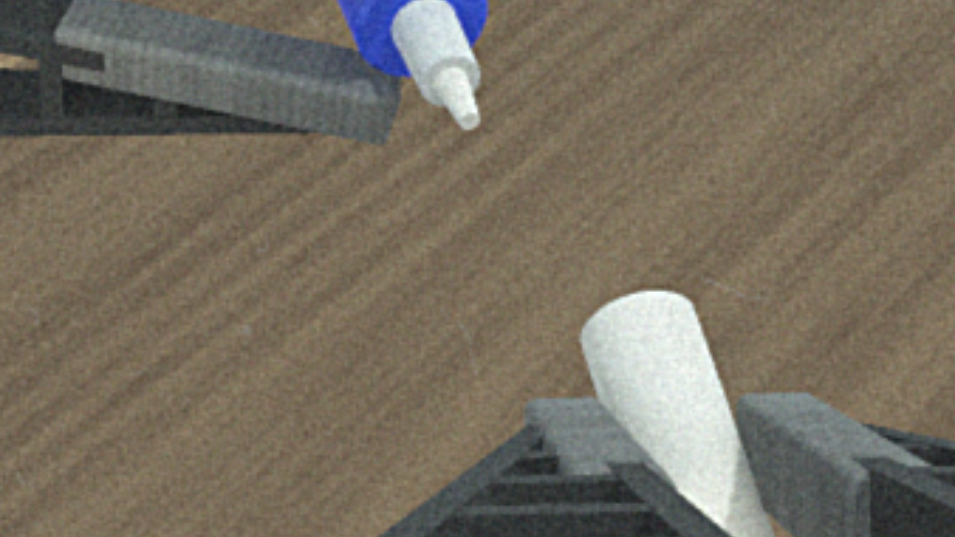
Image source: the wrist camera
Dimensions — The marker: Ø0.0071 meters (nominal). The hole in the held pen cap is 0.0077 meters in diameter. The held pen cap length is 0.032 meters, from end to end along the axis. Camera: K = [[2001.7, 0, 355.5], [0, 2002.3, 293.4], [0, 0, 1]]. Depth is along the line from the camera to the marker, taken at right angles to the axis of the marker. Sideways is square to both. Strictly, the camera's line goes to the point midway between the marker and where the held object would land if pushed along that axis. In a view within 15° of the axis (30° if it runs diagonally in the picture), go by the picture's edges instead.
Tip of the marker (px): (469, 121)
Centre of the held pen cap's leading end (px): (636, 323)
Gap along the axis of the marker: 34.8 mm
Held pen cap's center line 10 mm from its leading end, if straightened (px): (678, 404)
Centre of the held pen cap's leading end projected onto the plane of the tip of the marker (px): (513, 84)

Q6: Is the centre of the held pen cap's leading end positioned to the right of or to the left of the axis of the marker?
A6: Right

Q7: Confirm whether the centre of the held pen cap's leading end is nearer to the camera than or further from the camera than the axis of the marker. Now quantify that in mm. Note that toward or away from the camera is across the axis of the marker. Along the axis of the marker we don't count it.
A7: 1.8 mm nearer

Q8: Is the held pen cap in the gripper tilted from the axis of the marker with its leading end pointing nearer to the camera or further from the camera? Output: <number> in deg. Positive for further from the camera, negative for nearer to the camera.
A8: -8

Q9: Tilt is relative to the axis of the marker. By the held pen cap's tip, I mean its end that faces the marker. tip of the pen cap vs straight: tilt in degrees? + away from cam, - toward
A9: -8°

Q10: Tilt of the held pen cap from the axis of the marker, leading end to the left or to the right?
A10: Right
